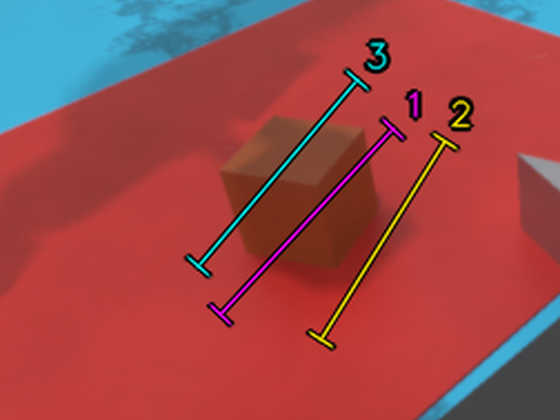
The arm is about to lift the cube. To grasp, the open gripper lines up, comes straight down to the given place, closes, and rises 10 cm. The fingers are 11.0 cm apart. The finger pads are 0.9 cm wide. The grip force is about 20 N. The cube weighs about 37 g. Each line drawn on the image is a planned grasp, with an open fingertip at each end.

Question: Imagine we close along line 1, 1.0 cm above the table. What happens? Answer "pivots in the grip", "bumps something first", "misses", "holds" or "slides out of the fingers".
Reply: holds
